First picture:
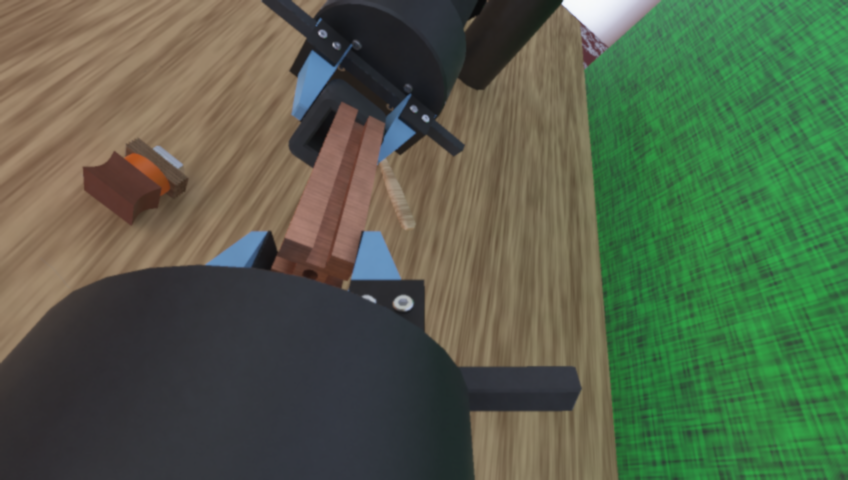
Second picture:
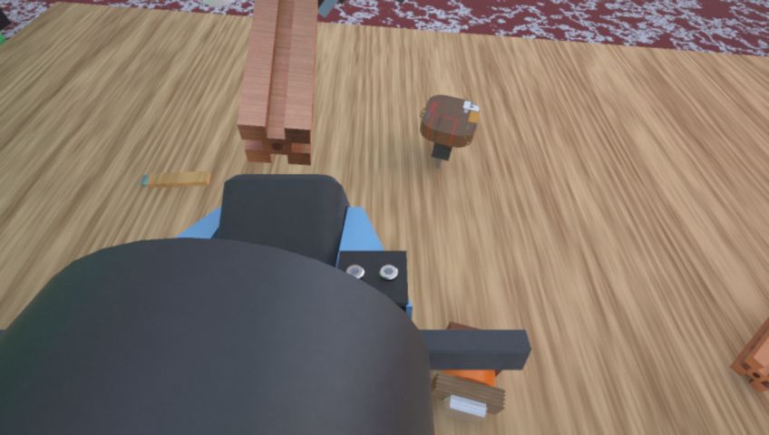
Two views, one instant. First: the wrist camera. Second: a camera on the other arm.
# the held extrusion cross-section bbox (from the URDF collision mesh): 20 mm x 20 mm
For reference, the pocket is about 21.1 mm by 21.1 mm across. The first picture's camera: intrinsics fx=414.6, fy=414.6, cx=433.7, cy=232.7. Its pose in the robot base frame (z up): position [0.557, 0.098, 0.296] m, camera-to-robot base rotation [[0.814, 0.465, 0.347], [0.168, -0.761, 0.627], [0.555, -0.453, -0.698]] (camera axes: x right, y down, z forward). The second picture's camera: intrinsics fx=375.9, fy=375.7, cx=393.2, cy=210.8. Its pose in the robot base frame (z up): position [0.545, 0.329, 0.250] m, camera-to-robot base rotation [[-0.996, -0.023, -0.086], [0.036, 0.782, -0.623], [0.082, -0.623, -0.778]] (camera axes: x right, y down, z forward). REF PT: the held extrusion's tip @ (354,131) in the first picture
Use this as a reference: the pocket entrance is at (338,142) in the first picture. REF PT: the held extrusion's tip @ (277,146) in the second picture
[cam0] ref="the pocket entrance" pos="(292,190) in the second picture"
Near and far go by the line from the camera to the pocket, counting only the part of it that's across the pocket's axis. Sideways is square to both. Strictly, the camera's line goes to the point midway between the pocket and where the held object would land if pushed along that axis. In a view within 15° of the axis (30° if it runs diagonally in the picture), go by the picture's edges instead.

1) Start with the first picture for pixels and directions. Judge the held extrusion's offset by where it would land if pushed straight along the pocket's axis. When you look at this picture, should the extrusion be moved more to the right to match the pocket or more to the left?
left
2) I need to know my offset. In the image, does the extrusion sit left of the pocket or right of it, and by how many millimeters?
Right of it, 5 mm
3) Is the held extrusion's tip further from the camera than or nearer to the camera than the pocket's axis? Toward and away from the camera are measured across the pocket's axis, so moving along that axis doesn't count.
nearer
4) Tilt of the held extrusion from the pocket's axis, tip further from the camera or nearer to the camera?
nearer
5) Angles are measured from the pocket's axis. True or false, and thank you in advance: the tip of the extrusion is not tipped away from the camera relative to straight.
True
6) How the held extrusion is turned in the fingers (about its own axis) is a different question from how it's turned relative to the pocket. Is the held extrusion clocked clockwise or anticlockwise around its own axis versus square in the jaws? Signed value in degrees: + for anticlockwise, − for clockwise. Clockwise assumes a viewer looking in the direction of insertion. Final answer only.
-29
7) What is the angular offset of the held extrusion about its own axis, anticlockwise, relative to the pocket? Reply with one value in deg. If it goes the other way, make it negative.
+11
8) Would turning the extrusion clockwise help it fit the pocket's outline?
Yes.
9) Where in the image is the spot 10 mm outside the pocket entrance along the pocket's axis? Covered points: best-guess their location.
(335,149)
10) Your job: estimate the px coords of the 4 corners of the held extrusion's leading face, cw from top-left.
(341,101), (385,123), (366,159), (325,139)
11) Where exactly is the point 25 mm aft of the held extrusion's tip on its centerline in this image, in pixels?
(345,160)
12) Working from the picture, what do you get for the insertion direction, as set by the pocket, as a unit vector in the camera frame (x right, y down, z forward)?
[-0.07, -0.52, 0.85]
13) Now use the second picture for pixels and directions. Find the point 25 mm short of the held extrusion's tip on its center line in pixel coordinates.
(283,83)
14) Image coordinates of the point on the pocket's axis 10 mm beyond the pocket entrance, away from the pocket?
(294,162)
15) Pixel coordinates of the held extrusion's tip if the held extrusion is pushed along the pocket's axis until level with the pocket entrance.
(274,177)
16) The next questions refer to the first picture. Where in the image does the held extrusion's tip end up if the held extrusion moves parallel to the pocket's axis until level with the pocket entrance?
(356,125)
